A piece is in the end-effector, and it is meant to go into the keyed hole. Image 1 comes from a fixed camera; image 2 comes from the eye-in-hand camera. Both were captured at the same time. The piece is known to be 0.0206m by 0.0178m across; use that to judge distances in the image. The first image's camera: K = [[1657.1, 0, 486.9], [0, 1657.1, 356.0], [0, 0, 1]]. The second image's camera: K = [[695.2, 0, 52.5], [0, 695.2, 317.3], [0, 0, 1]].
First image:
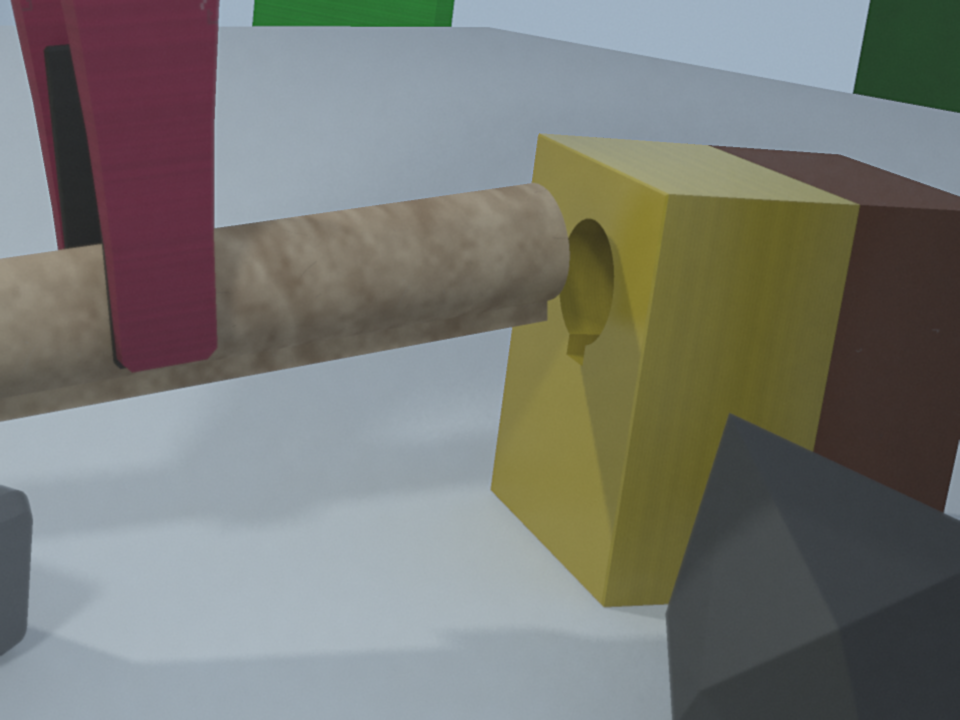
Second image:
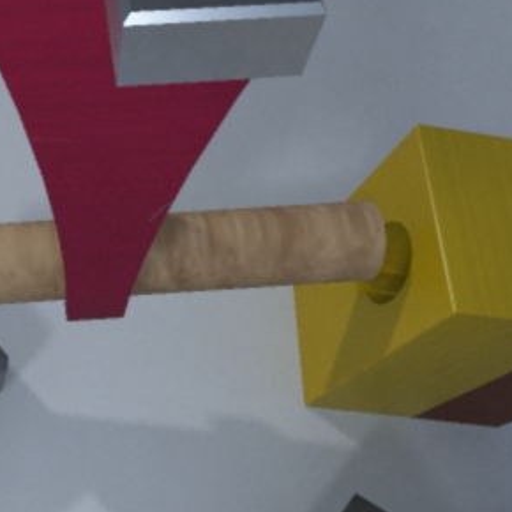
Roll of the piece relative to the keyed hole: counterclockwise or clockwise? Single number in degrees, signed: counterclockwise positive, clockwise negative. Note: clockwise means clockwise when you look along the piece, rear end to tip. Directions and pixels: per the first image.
1
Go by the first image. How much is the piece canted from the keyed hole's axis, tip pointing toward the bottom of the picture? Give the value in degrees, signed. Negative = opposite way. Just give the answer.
-10
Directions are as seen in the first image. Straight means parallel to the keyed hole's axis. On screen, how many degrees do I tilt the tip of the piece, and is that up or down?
10°, down
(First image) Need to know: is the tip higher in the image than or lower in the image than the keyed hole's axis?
higher
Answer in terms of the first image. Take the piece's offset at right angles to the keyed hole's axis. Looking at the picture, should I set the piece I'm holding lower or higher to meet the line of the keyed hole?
lower
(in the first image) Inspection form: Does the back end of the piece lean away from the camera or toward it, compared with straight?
The back end leans 5° toward the camera.
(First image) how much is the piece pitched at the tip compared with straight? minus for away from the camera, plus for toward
-5°
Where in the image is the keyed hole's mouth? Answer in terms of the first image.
[585, 282]
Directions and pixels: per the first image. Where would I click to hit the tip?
[538, 242]
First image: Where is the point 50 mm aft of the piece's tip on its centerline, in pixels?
[221, 292]
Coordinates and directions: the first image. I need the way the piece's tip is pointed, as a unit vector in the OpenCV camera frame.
[0.88, -0.17, 0.44]
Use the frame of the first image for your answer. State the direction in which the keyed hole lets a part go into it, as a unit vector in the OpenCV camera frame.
[0.93, 0.01, 0.38]
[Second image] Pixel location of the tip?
[365, 240]
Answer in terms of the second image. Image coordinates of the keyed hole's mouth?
[385, 262]
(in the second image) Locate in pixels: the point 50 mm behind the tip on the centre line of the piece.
[143, 254]
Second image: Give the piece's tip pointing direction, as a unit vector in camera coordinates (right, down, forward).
[1.00, -0.07, 0.02]
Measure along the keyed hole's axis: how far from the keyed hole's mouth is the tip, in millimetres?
8.0 mm
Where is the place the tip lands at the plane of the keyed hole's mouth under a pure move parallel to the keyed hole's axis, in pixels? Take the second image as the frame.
[398, 245]
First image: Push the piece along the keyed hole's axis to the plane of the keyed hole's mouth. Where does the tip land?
[587, 244]
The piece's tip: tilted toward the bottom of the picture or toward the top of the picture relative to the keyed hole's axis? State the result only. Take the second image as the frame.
up
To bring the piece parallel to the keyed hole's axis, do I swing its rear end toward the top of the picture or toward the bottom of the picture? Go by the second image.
up
